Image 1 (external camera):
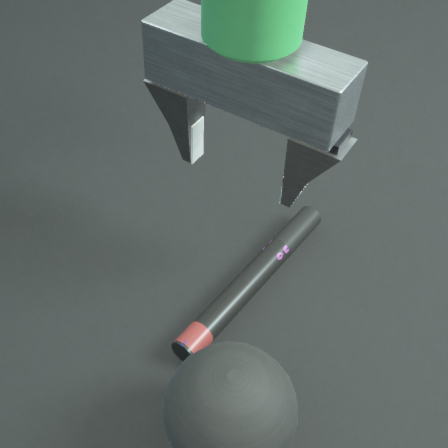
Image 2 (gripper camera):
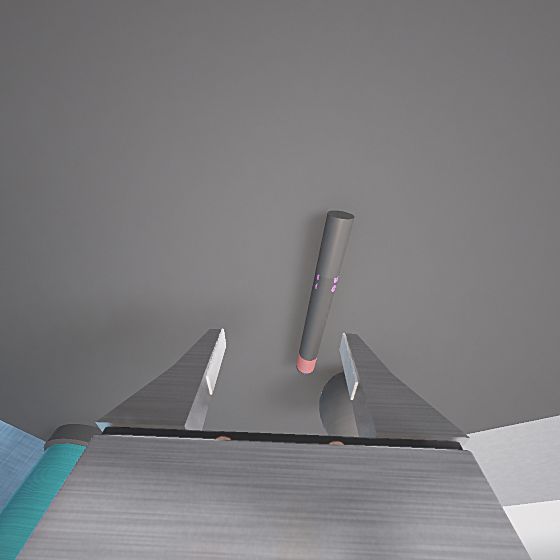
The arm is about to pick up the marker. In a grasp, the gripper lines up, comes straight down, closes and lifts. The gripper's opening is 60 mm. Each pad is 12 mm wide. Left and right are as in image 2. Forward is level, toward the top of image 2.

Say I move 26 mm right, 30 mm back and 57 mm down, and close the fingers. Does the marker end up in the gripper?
Yes
